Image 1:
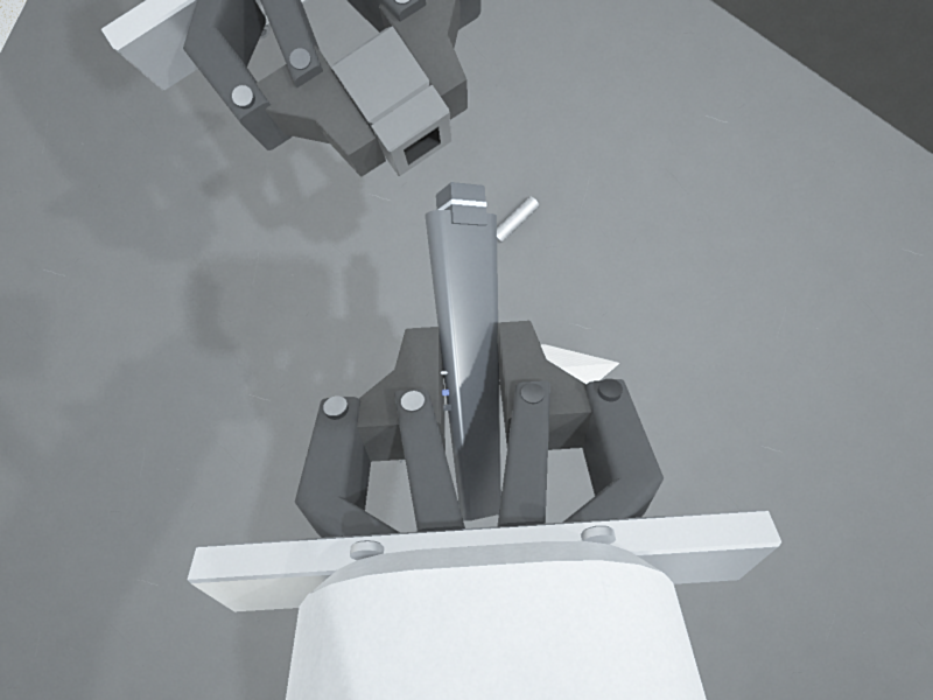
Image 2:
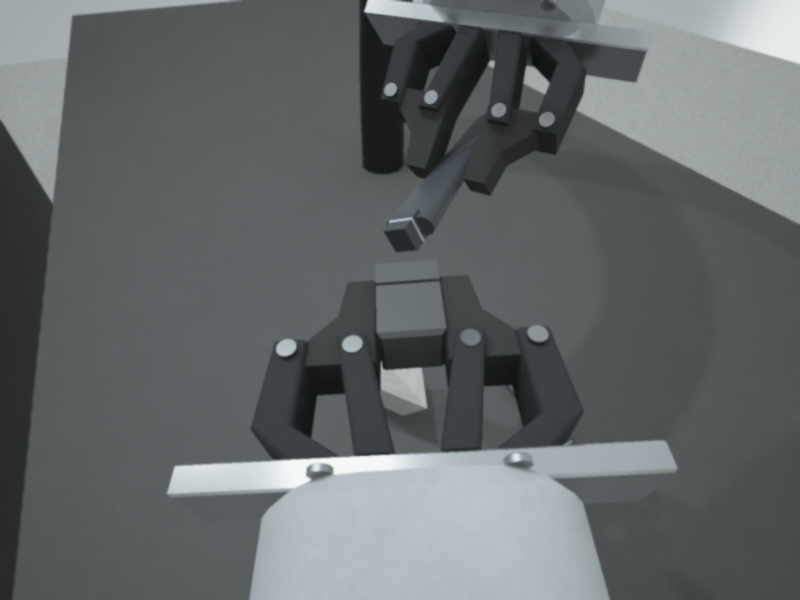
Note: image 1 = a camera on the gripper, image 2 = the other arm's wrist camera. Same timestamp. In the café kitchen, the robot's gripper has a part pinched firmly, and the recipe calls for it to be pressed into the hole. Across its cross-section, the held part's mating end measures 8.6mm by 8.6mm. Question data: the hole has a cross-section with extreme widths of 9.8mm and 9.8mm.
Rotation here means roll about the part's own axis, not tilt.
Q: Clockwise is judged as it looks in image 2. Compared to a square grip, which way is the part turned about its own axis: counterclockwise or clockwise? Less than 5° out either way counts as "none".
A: counterclockwise

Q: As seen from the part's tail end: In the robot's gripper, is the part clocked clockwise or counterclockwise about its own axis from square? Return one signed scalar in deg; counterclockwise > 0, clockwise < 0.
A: -27
